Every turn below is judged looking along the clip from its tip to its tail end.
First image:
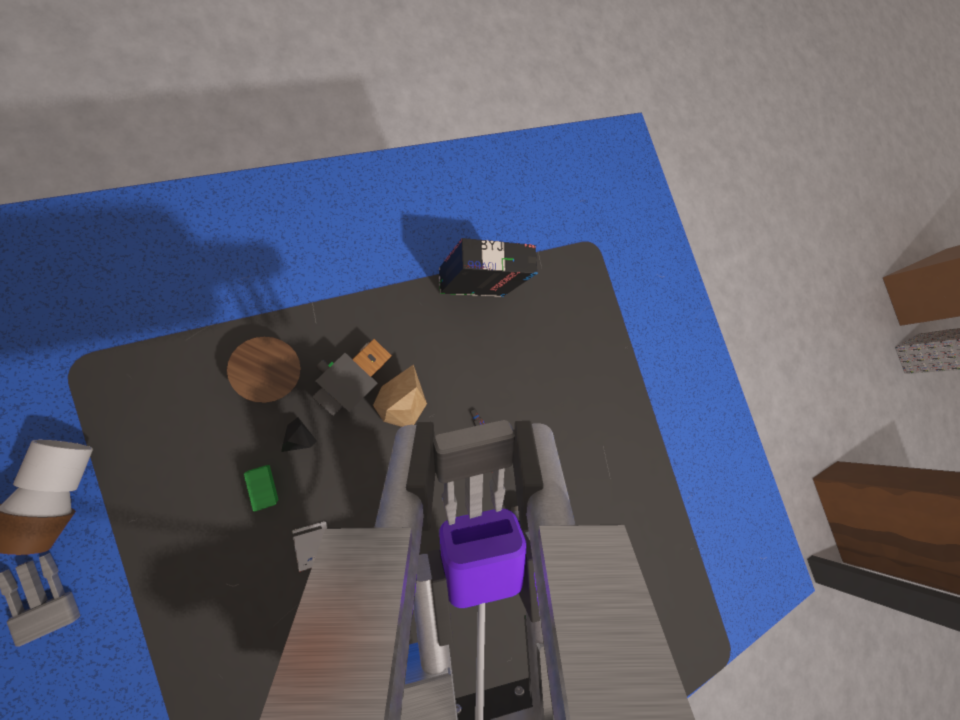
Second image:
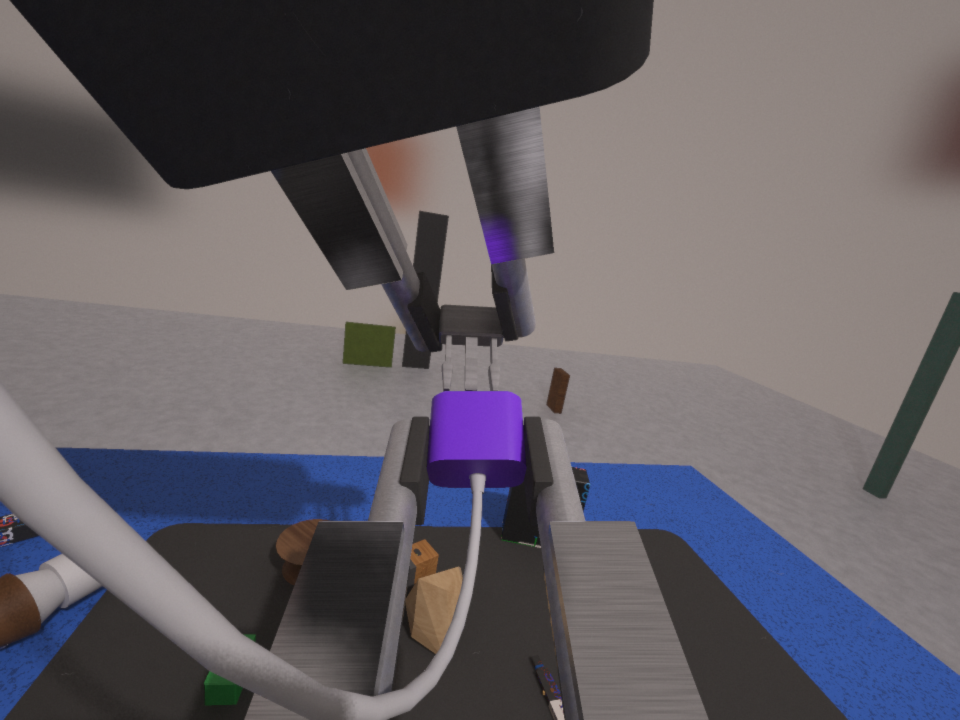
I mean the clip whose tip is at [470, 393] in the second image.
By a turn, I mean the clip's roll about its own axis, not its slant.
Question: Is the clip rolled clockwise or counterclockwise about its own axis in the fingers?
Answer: clockwise
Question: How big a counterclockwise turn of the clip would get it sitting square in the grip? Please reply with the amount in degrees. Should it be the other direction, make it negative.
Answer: 17.5
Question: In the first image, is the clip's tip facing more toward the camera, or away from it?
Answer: away
